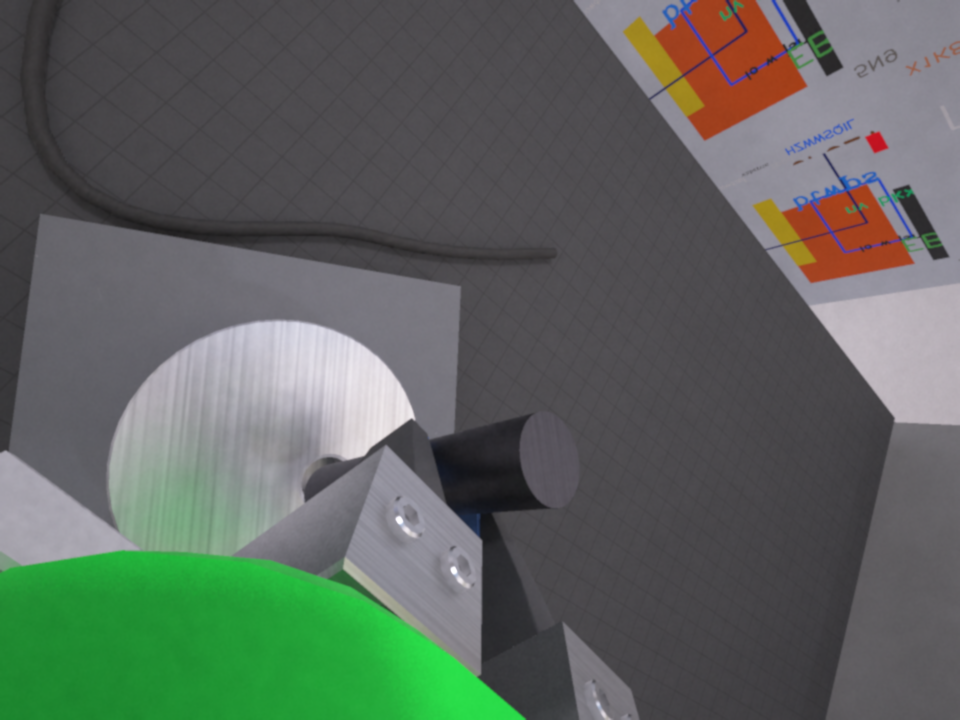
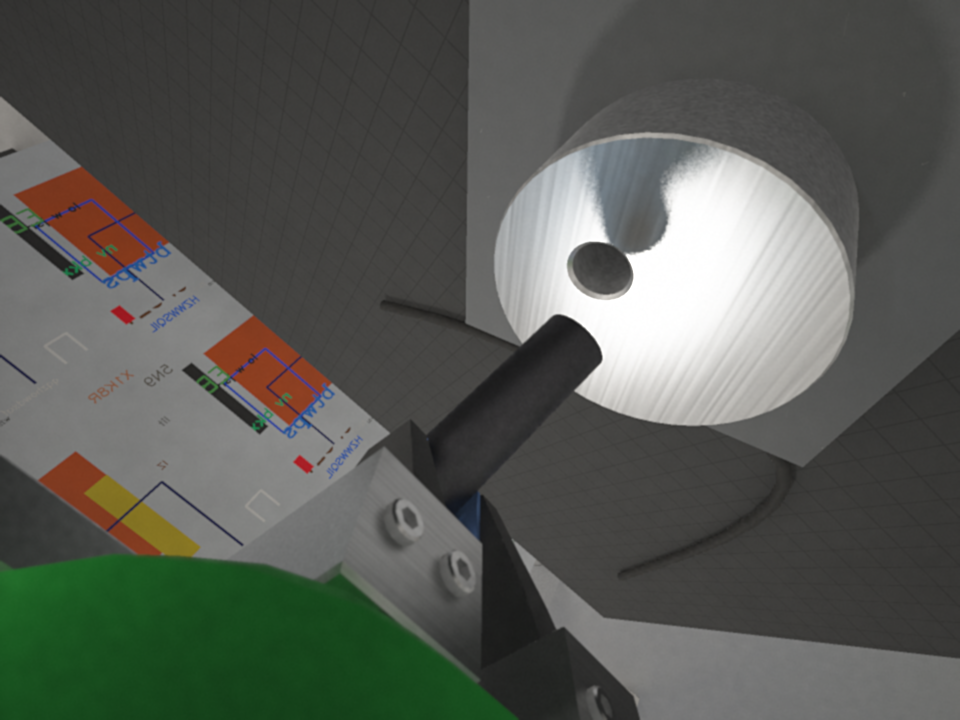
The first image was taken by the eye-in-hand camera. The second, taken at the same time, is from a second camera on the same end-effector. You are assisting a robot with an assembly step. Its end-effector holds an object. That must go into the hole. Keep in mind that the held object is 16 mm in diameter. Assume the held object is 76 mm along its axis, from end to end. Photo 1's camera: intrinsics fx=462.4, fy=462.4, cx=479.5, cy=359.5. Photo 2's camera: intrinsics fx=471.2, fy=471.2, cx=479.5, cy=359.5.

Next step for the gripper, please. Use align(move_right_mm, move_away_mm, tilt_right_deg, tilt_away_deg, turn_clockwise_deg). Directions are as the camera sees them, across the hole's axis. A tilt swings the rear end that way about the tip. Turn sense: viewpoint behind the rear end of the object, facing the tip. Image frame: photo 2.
align(-3.9, -0.5, 12, -17, 0)
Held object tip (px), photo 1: (332, 493)
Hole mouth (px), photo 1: (328, 482)
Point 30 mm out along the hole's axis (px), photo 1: (348, 501)
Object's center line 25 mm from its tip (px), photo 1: (381, 485)
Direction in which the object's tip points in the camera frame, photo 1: [-0.69, 0.27, 0.67]
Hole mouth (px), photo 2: (599, 272)
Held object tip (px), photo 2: (575, 340)
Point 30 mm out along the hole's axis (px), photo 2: (554, 342)
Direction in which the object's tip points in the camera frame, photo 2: [0.70, -0.65, 0.28]
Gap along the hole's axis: 25.6 mm
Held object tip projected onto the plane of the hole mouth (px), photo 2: (611, 280)
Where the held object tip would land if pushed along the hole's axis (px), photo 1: (316, 478)
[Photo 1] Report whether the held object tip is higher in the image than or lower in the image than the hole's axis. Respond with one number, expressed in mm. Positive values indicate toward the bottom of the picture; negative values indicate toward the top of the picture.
-1.5
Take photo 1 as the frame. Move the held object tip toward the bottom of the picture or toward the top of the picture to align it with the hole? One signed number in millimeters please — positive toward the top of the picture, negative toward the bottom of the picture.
-1.5
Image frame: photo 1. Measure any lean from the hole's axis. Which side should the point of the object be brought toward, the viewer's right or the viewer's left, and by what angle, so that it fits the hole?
The viewer's right, 16°
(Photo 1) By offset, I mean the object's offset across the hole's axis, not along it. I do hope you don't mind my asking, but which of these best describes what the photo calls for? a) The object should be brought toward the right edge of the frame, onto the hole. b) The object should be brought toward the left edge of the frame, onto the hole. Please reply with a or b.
a
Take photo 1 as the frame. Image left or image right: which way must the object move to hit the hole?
Image right
